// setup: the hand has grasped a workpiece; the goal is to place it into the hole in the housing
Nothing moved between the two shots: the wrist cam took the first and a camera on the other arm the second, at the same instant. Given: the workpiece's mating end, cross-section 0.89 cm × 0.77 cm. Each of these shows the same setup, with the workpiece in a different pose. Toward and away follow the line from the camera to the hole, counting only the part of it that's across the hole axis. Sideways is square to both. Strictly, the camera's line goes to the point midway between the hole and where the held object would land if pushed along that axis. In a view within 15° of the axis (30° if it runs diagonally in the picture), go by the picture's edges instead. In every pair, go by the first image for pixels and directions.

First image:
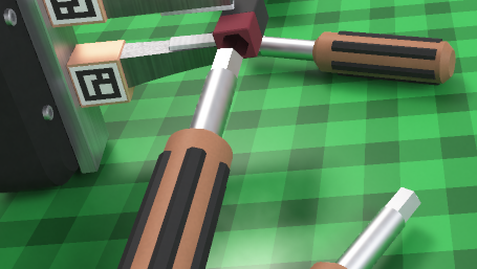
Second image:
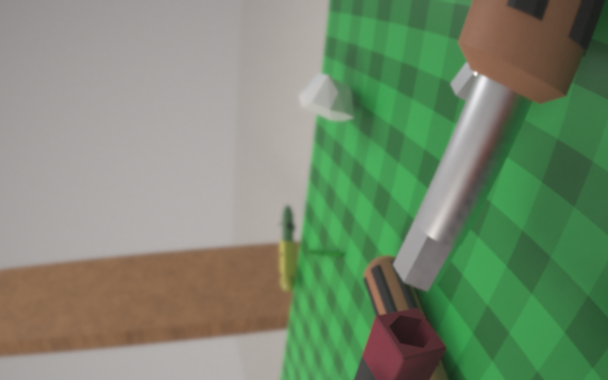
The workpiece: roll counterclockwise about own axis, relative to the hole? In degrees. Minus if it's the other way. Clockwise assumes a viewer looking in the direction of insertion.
-4
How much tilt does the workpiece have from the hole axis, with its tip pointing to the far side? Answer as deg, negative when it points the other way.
-9
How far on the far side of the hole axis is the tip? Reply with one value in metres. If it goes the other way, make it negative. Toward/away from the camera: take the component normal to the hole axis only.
-0.003

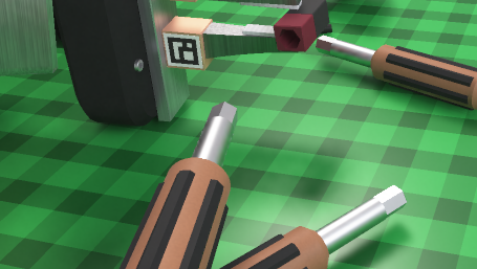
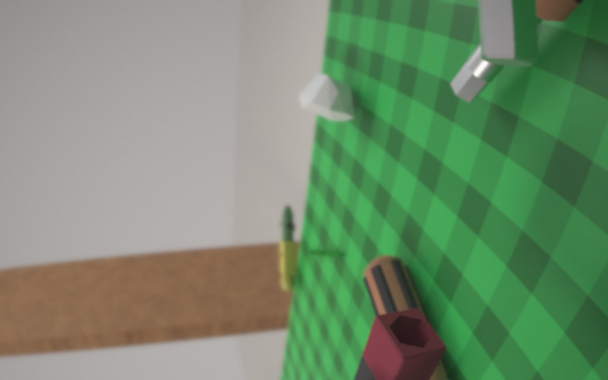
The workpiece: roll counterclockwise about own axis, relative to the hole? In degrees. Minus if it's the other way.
20
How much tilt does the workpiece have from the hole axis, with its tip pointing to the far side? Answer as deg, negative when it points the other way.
14
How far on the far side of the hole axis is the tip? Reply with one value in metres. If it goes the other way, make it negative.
0.002

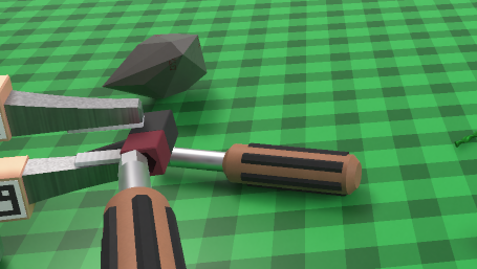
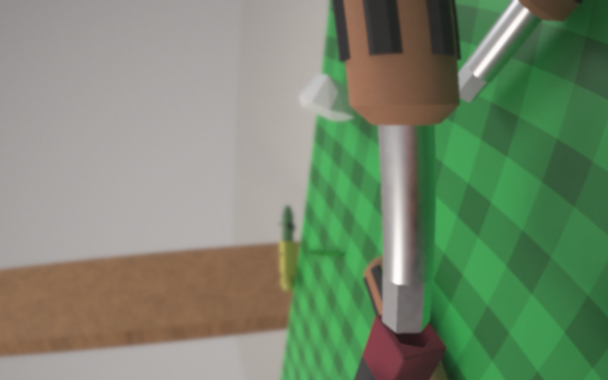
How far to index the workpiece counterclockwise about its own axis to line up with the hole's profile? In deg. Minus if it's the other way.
-4
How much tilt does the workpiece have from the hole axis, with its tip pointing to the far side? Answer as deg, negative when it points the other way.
14
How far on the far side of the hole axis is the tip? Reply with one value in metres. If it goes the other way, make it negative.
-0.002

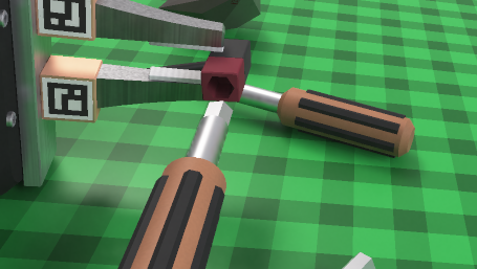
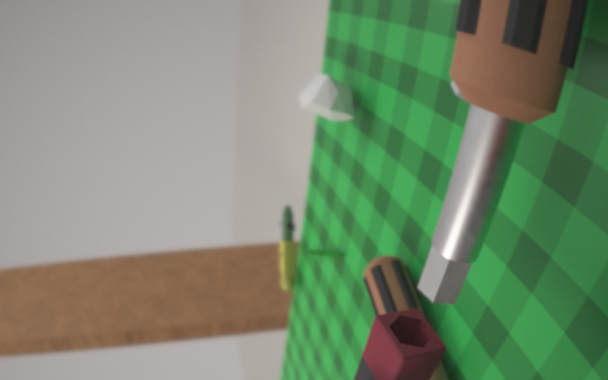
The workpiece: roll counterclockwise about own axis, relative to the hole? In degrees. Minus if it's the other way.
9
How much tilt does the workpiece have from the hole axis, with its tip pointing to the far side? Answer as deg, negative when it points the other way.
0
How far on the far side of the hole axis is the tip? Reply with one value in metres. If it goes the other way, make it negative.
0.003

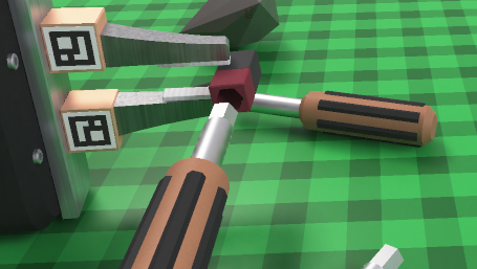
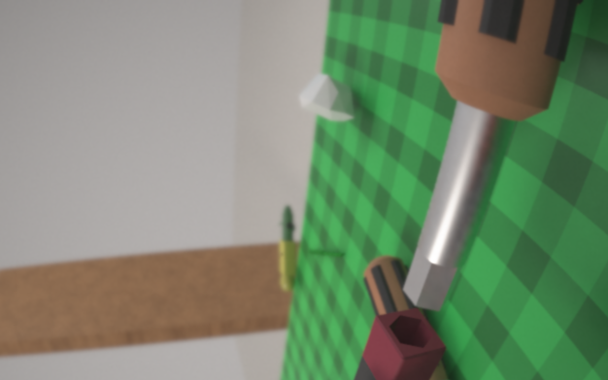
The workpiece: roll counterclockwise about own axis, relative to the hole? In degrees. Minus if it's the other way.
0
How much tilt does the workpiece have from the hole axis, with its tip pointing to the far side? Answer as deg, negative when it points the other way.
0
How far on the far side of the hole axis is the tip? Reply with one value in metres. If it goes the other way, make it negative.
0.000
